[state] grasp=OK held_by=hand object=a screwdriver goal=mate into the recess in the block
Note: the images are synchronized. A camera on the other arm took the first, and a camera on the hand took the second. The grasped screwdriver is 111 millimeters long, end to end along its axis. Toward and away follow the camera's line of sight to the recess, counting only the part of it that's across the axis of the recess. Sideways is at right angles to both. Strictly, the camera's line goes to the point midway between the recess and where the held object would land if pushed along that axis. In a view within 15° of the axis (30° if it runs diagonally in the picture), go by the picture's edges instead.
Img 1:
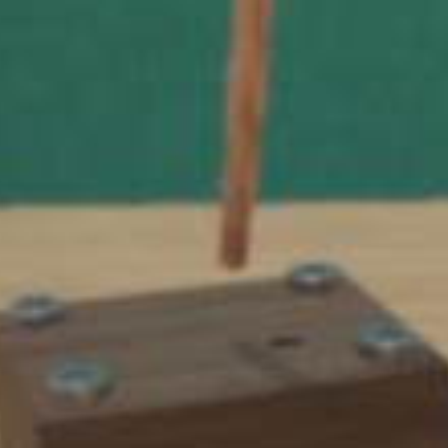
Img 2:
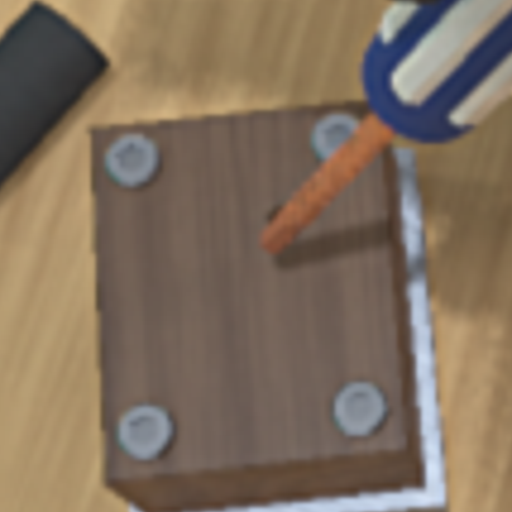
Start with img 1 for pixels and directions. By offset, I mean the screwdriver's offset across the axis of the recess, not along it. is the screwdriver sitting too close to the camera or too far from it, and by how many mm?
too close to the camera, 1.1 mm

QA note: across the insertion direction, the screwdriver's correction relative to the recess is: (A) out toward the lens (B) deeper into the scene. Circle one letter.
B

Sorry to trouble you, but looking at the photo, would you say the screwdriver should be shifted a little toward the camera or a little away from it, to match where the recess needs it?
away

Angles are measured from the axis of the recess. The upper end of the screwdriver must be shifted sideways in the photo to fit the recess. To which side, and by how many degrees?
Left, 5.2°

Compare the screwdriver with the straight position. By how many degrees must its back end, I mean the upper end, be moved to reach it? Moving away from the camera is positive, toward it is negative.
+23.2°

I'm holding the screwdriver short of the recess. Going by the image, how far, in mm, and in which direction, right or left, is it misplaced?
5.2 mm, left

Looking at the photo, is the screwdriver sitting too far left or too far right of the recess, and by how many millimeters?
Too far left, 5.2 mm
